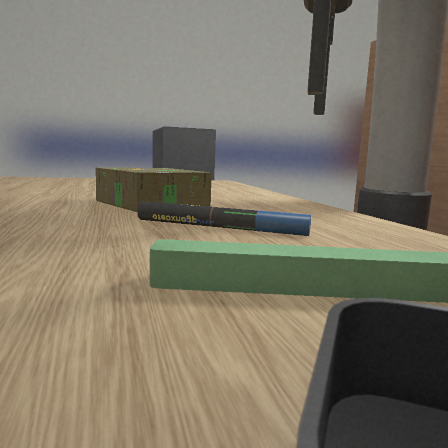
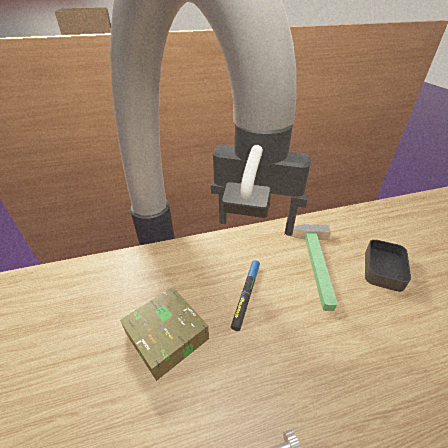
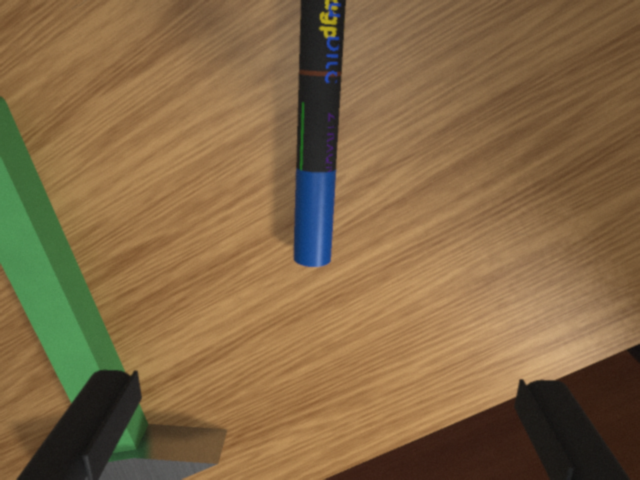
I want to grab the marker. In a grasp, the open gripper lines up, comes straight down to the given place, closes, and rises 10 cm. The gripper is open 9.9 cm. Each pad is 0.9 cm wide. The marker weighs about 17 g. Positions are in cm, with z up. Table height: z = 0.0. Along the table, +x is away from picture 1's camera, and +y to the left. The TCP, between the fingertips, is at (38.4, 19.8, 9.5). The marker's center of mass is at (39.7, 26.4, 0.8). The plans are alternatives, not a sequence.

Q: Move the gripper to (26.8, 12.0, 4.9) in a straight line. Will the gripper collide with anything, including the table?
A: No

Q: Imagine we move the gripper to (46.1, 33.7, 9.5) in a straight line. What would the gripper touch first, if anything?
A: Nothing

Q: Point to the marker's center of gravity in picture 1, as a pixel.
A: (221, 217)

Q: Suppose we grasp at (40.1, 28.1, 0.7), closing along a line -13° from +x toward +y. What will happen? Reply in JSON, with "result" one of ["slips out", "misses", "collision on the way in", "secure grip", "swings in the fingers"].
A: {"result": "secure grip"}

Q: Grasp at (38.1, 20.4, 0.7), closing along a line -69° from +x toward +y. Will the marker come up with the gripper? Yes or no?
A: No

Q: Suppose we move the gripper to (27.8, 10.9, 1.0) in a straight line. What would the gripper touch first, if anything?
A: The hammer

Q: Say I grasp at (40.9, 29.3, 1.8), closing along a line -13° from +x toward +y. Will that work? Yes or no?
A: No

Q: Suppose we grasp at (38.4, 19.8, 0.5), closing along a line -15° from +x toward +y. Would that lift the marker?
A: Yes.

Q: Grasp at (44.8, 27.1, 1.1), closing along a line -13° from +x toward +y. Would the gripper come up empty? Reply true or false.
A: true

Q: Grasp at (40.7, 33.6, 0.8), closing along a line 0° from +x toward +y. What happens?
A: A finger hits the box on the way in.

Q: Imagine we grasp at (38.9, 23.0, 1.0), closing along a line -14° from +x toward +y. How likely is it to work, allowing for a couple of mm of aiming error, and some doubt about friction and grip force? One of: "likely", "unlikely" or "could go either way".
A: could go either way
